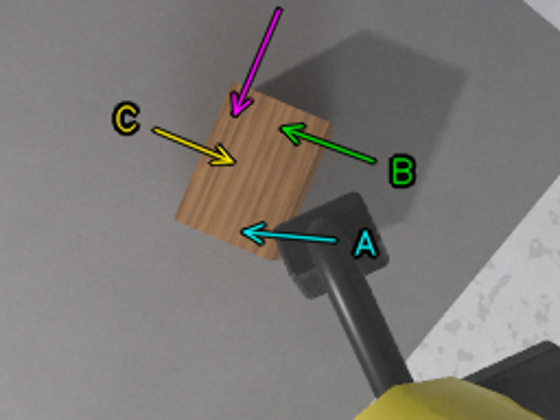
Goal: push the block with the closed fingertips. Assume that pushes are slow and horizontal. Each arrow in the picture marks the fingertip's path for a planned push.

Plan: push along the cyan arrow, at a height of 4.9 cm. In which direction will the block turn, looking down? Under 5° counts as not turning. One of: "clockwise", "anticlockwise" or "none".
clockwise

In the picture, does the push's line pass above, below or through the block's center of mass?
Below it

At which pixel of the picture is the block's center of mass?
(256, 174)

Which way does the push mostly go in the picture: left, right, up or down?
left

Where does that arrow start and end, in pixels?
From (335, 240) to (244, 232)
